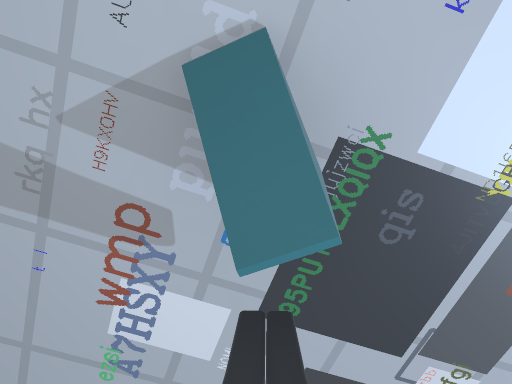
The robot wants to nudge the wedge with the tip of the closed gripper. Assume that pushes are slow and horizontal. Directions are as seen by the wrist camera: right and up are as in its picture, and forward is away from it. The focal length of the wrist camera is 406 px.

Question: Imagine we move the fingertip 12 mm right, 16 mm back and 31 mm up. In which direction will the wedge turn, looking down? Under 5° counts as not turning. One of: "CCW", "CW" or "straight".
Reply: CCW

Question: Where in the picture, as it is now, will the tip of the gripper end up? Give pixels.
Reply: (317, 219)

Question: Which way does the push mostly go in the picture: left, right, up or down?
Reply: up

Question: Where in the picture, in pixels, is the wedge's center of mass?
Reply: (263, 156)
